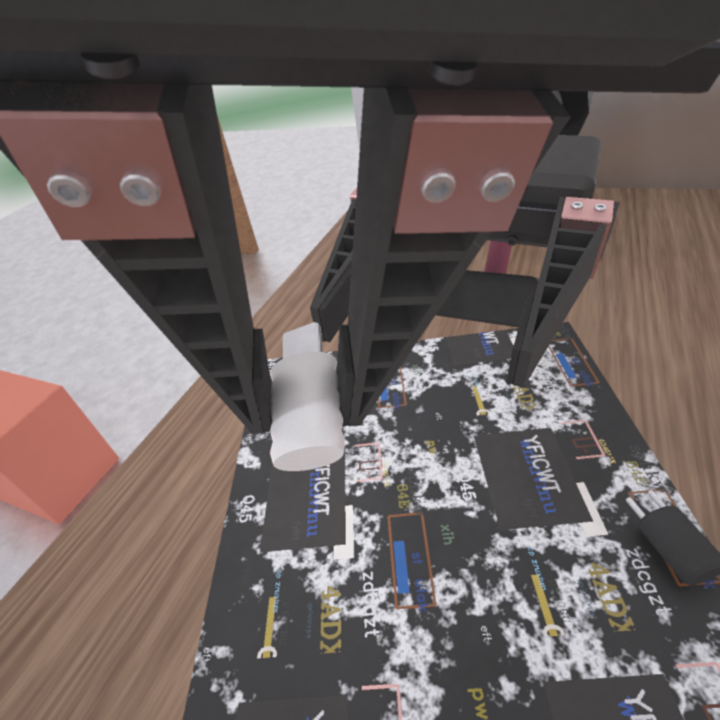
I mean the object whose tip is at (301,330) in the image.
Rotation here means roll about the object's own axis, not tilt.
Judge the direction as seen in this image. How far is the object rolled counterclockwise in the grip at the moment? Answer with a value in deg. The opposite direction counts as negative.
+27

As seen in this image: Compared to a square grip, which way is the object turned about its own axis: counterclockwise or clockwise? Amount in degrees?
Counterclockwise, 27°

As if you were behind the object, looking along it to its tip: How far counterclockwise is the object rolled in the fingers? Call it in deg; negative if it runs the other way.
+27

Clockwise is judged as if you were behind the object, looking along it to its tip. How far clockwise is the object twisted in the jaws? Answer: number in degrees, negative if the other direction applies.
-27
